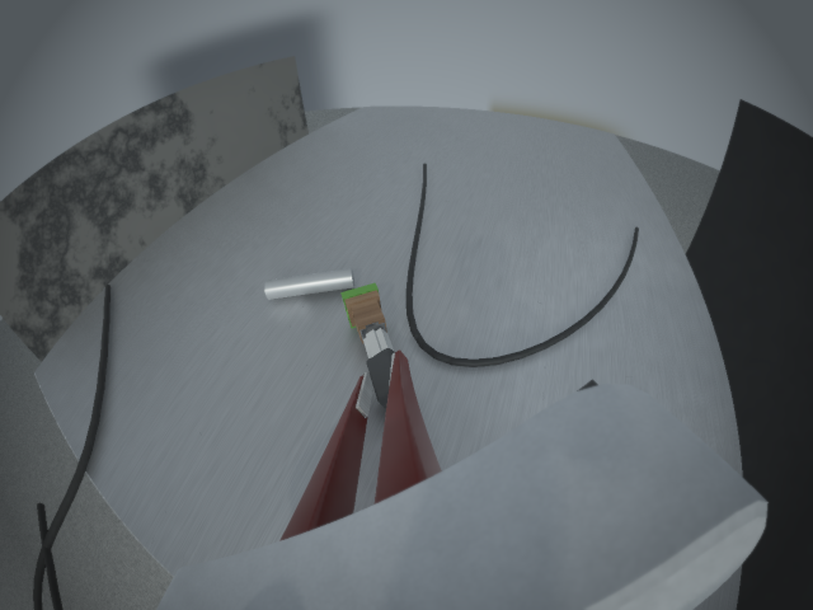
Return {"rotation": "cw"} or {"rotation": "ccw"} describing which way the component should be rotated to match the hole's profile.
{"rotation": "cw"}

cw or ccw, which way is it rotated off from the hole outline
ccw

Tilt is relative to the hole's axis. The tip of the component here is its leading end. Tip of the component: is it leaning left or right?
Right.

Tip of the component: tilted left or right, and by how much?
Right by 2.9°
